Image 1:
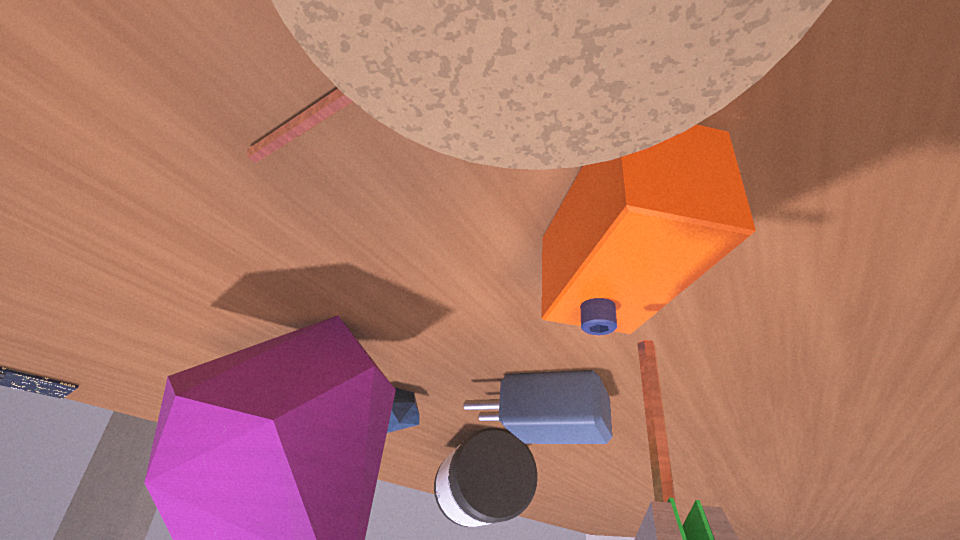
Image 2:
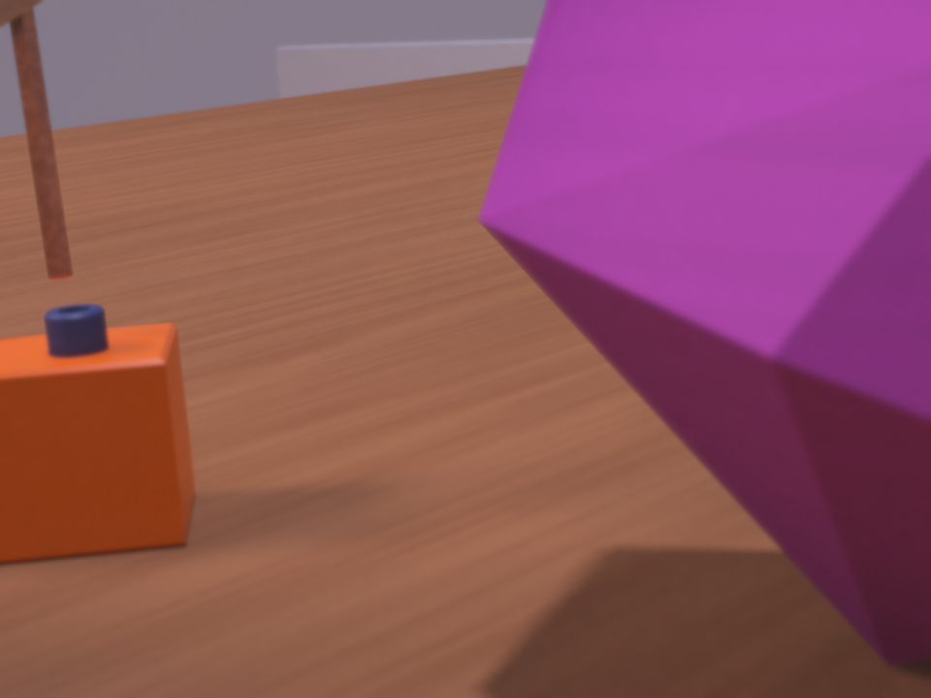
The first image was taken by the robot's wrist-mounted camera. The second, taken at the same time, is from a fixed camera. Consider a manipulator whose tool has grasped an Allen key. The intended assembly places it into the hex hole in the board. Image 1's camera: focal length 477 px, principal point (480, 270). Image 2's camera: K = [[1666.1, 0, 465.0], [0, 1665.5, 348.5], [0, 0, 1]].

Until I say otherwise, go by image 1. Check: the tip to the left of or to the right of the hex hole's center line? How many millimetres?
Right, 9 mm

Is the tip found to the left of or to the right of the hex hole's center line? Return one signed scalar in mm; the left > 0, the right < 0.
-9

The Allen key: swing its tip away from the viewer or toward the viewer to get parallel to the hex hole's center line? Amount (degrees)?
Toward, 1°

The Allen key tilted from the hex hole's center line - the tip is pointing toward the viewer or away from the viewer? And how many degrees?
Away, 1°

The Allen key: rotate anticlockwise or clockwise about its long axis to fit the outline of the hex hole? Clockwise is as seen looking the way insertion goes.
Clockwise

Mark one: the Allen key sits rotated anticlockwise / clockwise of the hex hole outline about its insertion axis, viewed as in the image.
anticlockwise
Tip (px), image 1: (646, 343)
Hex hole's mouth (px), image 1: (599, 328)
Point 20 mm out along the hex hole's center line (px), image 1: (604, 430)
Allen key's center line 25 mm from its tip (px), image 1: (662, 479)
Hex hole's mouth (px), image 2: (73, 309)
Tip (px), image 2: (60, 277)
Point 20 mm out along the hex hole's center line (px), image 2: (53, 143)
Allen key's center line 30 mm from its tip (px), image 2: (24, 34)
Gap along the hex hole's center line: 3 mm
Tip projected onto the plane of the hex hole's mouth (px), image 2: (63, 297)
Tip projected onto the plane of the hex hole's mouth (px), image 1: (644, 330)

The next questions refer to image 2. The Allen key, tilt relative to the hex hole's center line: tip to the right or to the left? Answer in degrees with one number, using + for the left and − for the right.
-1
